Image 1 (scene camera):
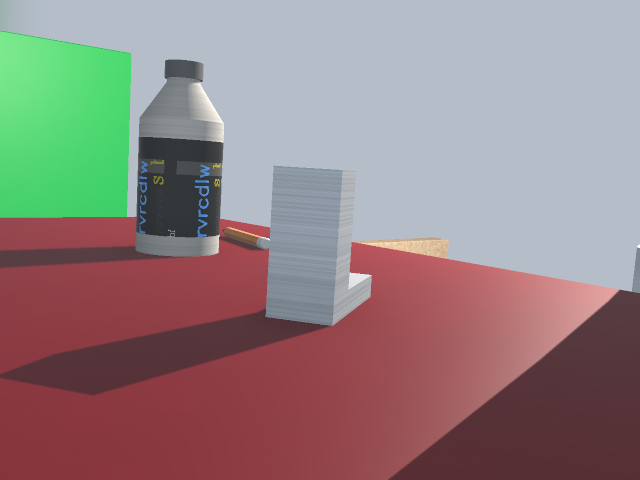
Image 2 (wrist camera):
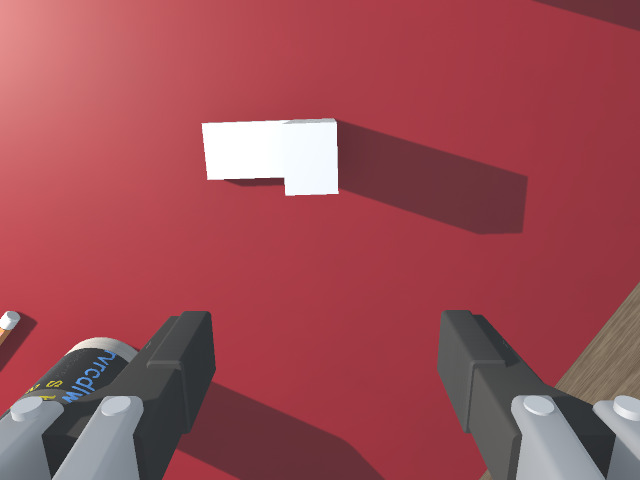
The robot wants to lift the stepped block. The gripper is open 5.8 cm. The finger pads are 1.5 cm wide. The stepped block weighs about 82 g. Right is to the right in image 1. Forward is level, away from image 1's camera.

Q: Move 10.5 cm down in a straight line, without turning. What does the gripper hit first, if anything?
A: Nothing
